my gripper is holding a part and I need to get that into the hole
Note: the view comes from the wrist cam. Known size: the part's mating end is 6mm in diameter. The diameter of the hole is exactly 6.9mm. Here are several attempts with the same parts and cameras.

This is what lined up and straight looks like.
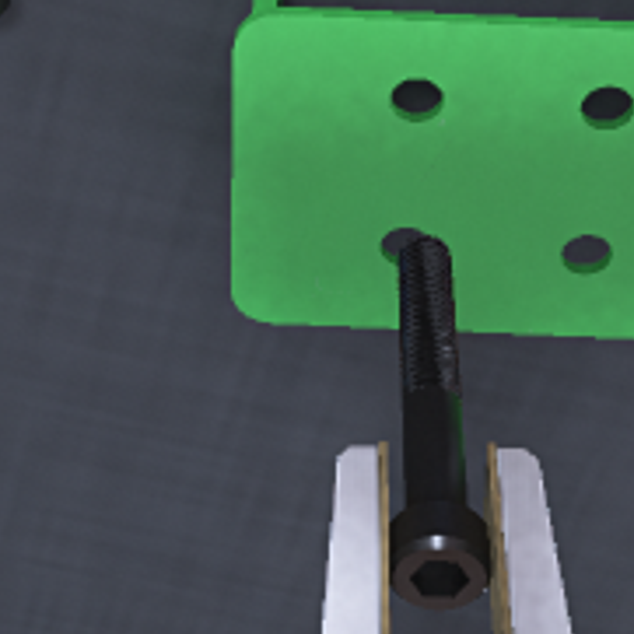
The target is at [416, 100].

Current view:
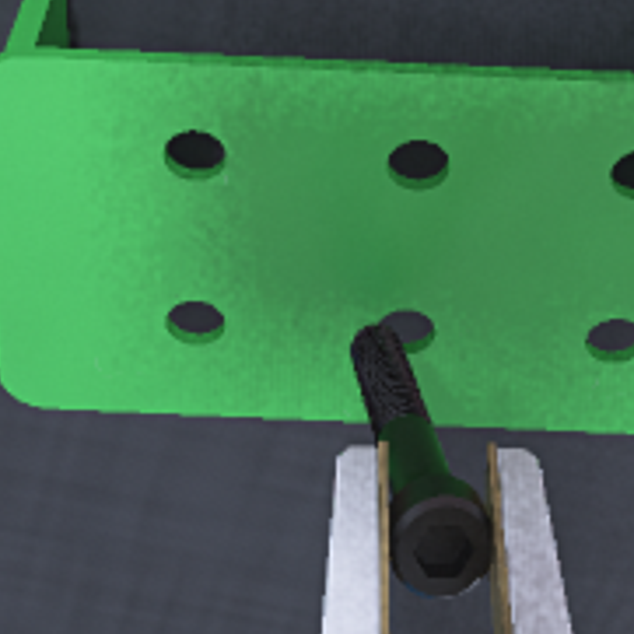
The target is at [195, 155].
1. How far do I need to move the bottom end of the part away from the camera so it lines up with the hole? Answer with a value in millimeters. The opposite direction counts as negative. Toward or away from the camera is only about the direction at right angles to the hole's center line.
-22
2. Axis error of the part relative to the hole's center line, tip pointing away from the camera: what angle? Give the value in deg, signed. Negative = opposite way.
22

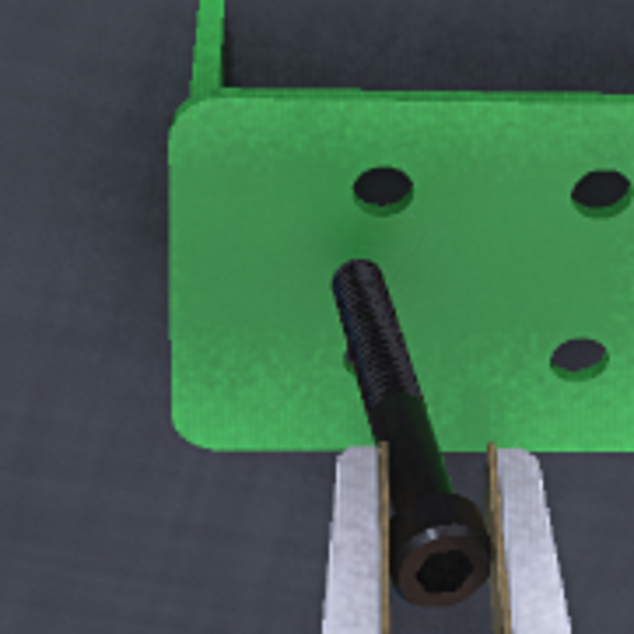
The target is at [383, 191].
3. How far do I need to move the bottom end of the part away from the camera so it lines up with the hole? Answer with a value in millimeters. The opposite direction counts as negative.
-10
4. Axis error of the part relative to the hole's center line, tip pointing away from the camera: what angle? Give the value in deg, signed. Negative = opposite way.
4
